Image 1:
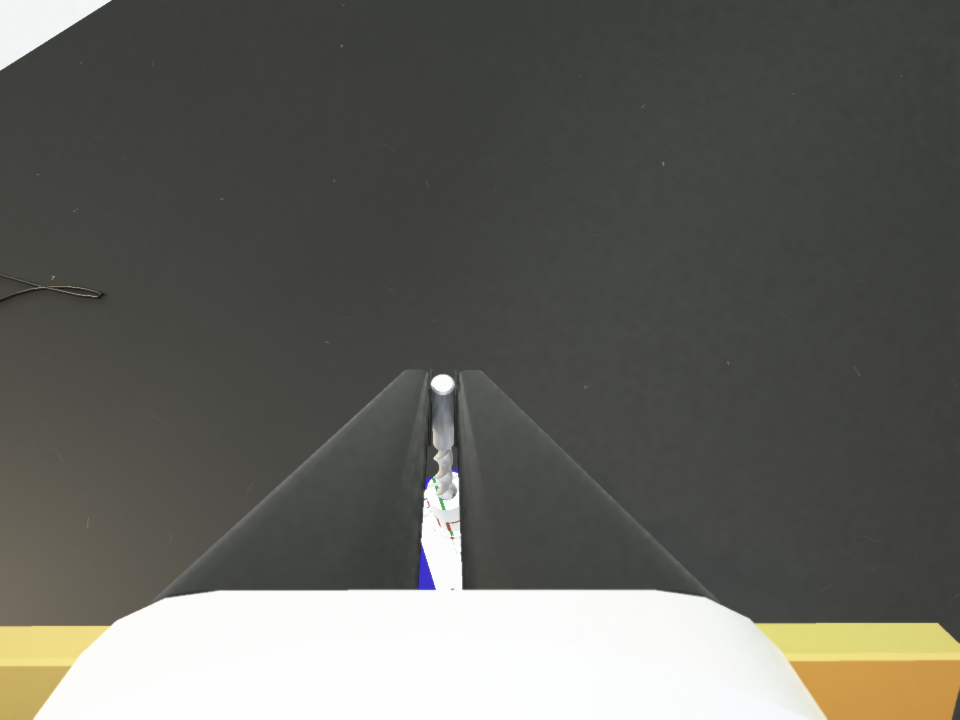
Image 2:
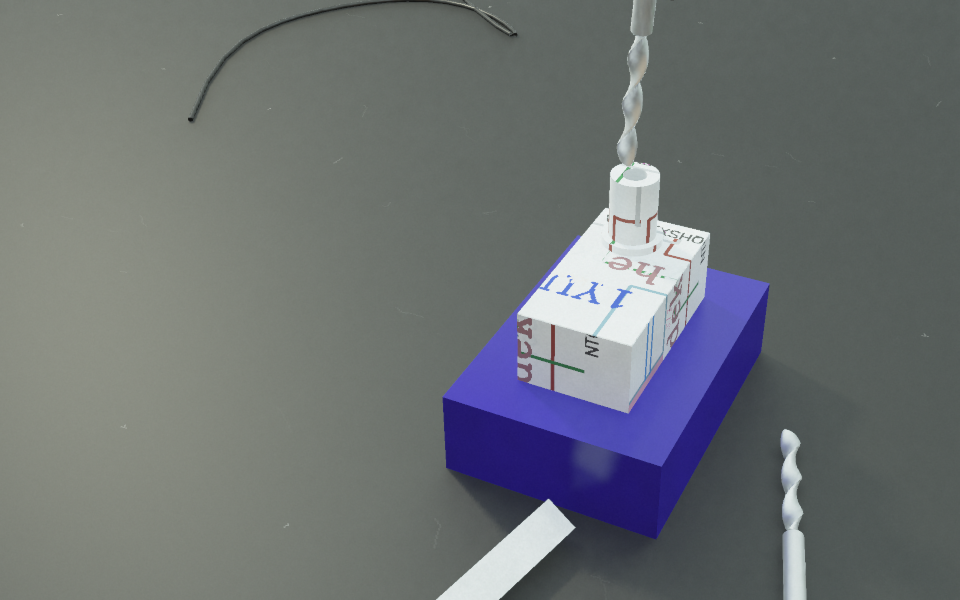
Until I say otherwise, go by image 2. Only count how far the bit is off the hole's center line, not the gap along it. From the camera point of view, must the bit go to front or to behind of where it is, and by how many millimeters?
To behind, 3.1 mm
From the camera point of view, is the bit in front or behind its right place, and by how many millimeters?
In front, 3.1 mm
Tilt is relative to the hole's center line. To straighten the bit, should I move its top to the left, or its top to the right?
Top to the left
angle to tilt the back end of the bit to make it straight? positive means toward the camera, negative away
-7°
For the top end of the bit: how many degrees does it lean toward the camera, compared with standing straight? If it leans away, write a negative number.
+7°
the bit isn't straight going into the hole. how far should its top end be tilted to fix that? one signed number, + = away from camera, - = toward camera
+7°
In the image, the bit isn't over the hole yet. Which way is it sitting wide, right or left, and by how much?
Left, 2.9 mm
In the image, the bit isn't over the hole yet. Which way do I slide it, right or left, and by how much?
Right, 2.9 mm
